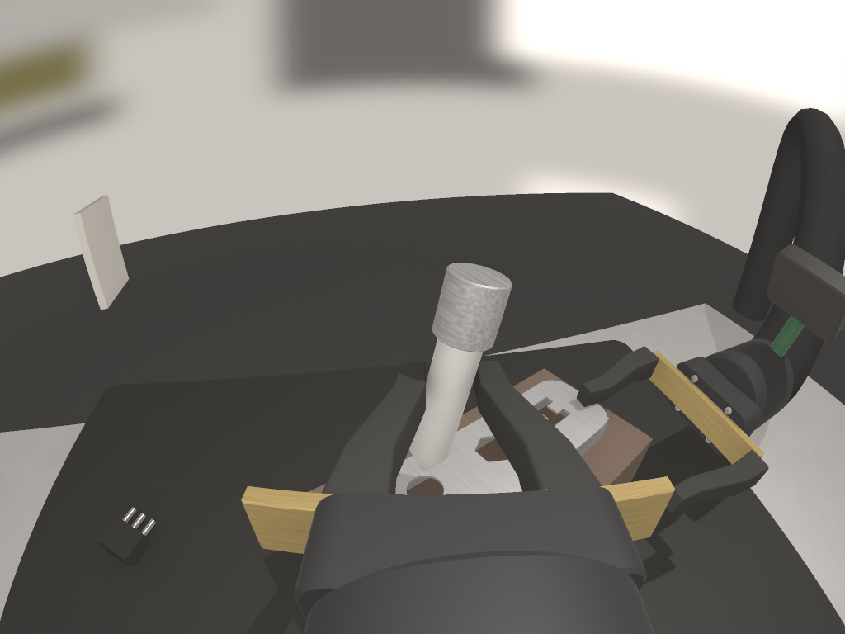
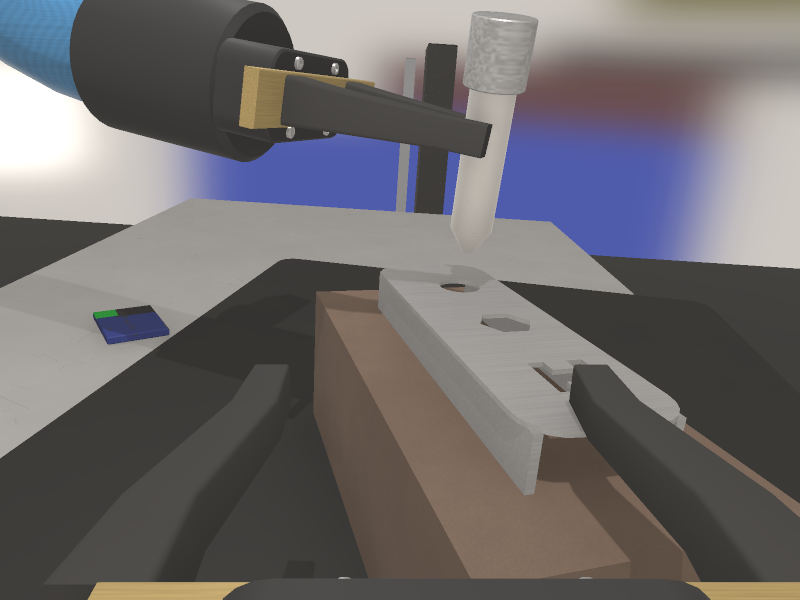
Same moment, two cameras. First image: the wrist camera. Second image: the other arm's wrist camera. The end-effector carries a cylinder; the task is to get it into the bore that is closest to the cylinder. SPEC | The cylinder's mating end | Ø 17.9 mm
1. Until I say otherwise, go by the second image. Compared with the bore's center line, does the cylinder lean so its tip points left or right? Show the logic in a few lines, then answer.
Tip at [467, 250]
50 mm back along its center line: [485, 138]
If it were straight, that would be at [479, 132]
The difference has a component of 6.2 px right
At about 2.49 px/mm, that's 6.2 / 2.49 = 2.5 mm
Its back end leans asin(2.5 / 50) = 3° that way, so its tip points left
=> Left
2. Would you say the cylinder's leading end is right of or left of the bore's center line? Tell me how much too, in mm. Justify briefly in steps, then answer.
Tip at [467, 250], bore at [459, 286]
Gap along the axis ≈ 16.5 mm
Pushed straight in, it lands at [463, 286]
Its miss has a component of 4.3 px right
Scale that way ≈ 2.25 px/mm
Offset = 4.3 / 2.25 = 1.9 mm
=> Right, 1.9 mm
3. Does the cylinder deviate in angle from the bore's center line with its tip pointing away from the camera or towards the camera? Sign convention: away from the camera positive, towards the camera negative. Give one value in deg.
+13
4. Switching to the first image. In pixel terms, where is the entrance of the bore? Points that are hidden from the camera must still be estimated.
[425, 489]
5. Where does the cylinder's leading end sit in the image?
[424, 466]
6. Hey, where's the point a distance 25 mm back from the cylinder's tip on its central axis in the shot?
[436, 426]
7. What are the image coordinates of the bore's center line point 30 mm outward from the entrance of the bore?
[425, 450]
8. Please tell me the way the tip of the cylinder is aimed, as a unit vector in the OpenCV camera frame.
[-0.21, 0.89, 0.41]
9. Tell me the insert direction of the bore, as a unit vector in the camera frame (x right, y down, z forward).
[0.00, 0.87, 0.50]
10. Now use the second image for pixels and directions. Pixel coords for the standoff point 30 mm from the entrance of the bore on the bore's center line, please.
[466, 219]
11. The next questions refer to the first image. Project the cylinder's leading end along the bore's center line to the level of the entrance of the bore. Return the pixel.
[424, 486]
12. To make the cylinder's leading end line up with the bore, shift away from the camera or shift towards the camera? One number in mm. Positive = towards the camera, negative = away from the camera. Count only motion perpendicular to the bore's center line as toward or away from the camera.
+1.8
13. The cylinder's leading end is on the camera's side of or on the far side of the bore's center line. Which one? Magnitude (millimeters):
Far side, 1.8 mm
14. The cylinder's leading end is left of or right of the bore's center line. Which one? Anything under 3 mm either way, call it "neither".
neither
